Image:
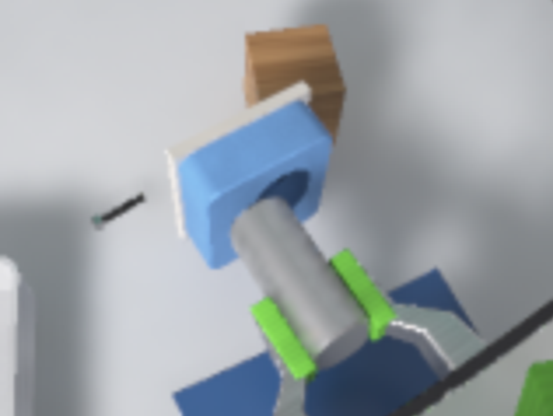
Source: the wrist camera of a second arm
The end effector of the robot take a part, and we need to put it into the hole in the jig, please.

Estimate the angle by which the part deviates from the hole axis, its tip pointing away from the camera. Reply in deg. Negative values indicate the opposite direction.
4
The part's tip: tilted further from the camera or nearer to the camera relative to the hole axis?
Further
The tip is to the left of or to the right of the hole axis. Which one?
Left
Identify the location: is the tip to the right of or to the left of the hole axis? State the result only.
Left
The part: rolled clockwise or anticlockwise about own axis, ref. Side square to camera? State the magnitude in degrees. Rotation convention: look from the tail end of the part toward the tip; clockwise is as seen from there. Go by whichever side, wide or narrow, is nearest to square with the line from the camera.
Clockwise, 11°
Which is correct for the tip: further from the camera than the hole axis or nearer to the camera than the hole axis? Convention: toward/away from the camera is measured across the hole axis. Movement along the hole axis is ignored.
Nearer
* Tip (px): (257, 223)
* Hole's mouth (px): (281, 196)
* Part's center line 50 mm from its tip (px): (339, 343)
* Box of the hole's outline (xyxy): [253, 168, 309, 223]
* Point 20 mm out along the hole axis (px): (313, 241)
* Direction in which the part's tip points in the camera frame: [-0.50, -0.72, 0.47]
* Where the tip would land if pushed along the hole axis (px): (245, 205)
